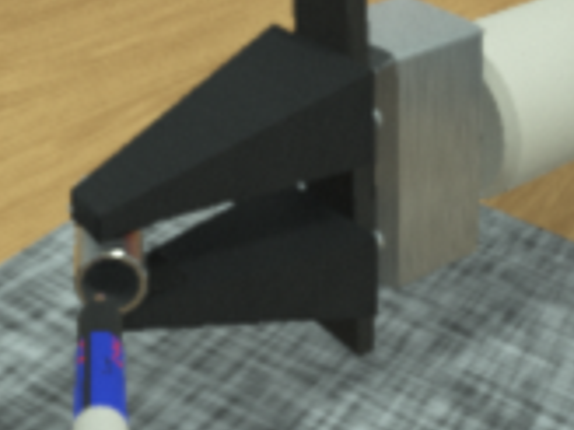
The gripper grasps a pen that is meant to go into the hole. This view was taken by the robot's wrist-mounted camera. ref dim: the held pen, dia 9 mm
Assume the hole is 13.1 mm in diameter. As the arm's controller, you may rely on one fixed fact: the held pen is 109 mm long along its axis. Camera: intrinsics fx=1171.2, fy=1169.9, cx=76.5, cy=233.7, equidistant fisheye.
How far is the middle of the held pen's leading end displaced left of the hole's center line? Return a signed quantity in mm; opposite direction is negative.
2.4
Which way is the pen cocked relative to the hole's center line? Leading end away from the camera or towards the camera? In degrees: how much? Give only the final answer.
Away, 9.9 deg
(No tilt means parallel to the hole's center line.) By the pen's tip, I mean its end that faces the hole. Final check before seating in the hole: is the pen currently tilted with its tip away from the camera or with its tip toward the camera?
It is tilted with its tip 9.9° away from the camera.
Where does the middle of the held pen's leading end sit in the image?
(99, 294)
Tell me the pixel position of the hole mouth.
(110, 284)
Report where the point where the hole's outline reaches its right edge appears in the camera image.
(140, 283)
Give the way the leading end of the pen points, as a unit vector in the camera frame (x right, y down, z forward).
[0.02, -0.30, 0.95]
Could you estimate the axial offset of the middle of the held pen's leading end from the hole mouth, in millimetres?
4.8 mm
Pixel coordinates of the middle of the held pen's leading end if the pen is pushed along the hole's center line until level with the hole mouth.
(99, 283)
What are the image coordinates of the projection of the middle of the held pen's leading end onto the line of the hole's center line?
(111, 295)
